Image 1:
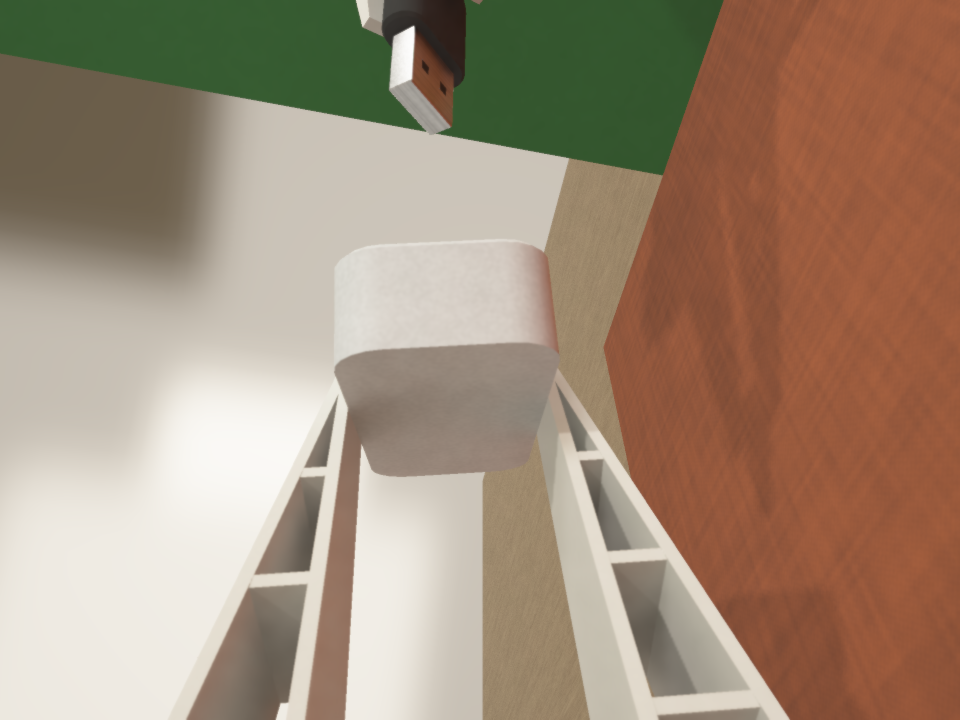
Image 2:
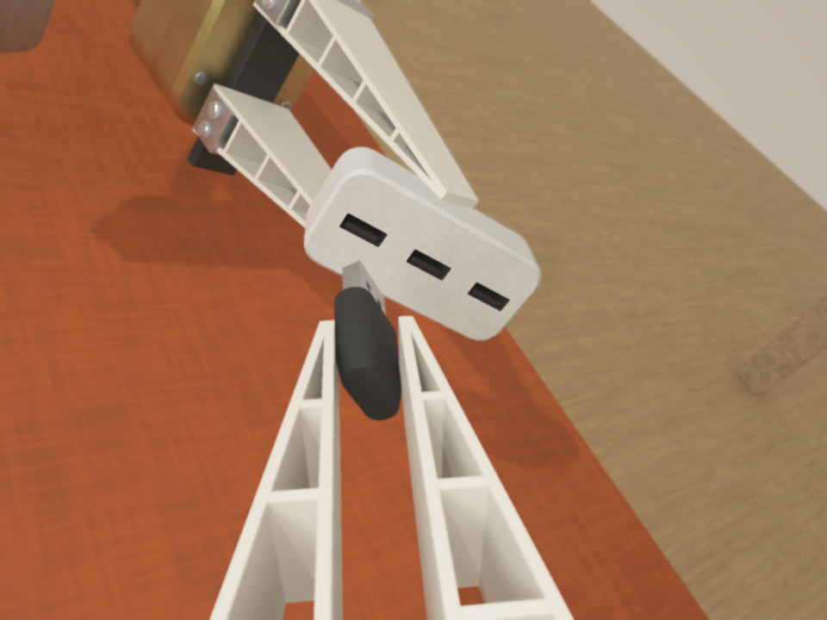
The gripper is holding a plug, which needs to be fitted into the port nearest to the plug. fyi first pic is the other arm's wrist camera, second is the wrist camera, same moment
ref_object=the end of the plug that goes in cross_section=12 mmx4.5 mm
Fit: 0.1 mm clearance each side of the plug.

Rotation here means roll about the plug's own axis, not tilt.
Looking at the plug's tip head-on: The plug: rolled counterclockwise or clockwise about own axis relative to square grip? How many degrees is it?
clockwise, 25°
